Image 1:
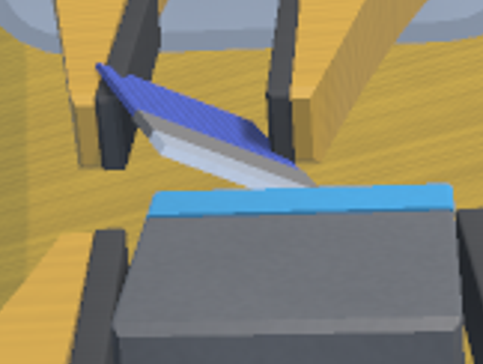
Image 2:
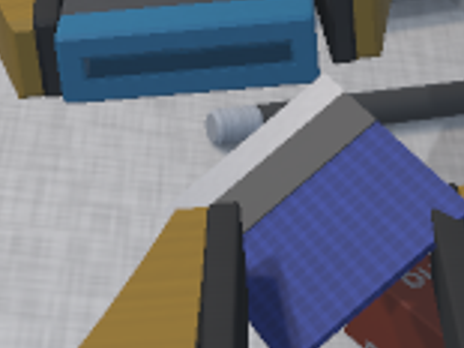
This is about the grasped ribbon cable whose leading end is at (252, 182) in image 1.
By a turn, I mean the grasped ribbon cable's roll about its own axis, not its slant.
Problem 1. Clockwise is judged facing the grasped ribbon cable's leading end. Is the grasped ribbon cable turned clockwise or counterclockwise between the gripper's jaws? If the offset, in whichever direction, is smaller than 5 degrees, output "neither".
Clockwise
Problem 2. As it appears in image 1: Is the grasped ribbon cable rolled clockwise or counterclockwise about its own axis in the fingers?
Clockwise
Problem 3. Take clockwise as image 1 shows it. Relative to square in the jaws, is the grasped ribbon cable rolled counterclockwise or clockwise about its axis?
Clockwise
